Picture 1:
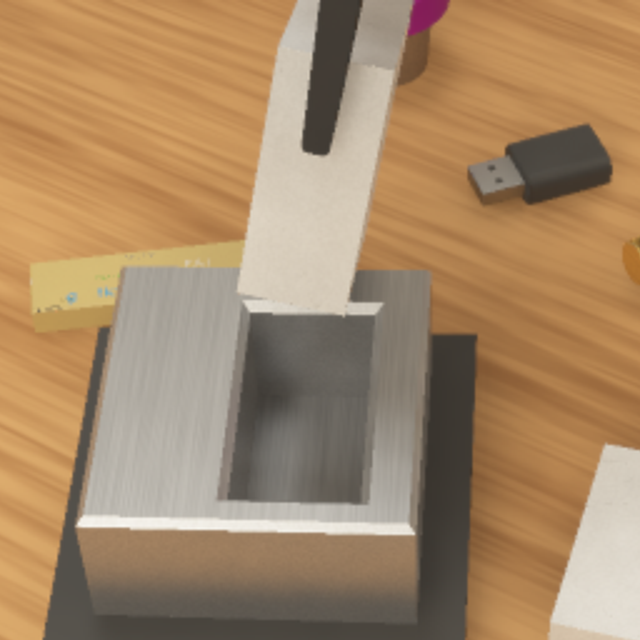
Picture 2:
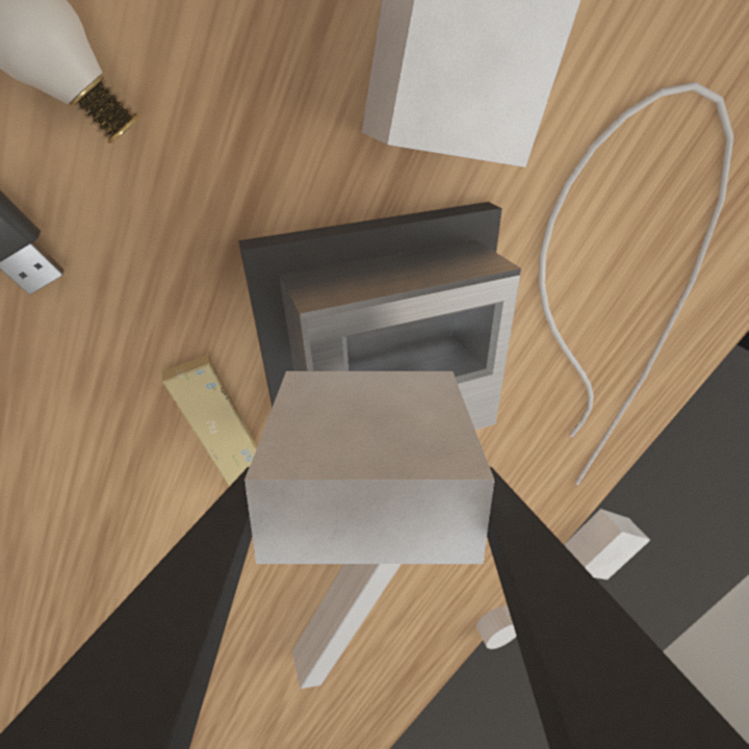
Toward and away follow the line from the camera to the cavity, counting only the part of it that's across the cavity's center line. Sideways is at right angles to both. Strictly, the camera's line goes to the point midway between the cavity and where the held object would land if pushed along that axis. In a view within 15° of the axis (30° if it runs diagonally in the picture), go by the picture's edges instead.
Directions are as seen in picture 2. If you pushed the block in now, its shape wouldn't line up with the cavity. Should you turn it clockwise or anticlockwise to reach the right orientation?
Turn it anticlockwise.
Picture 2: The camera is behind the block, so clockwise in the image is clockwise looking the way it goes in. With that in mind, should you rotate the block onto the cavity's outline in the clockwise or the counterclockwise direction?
Rotate it in the counterclockwise direction.
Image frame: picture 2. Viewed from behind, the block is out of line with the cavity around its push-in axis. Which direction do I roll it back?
Counterclockwise
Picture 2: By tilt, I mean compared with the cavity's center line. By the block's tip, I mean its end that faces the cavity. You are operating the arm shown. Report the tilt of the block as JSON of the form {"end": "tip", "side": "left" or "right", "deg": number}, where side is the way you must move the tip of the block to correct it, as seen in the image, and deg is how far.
{"end": "tip", "side": "left", "deg": 12}
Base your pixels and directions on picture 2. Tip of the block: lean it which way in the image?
Left
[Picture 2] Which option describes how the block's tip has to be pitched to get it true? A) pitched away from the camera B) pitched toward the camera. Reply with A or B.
B
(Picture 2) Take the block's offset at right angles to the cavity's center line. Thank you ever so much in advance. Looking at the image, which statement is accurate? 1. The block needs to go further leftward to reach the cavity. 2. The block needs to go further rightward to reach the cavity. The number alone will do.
2
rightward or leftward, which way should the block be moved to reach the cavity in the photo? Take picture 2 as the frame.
rightward
